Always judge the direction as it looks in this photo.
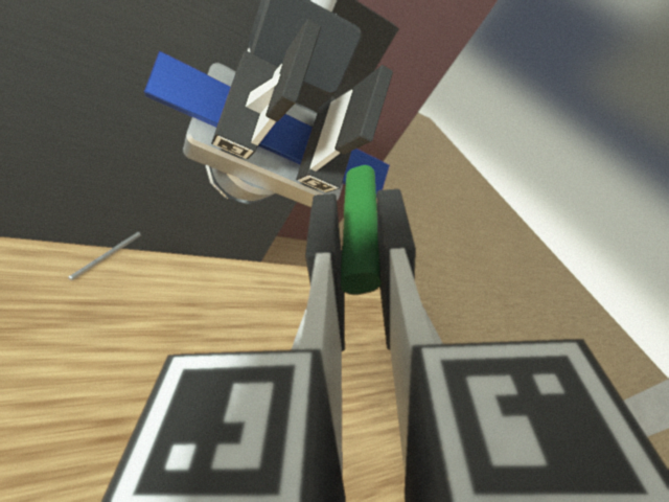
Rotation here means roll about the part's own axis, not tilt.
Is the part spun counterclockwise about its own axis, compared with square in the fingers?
Yes
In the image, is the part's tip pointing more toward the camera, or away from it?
Away
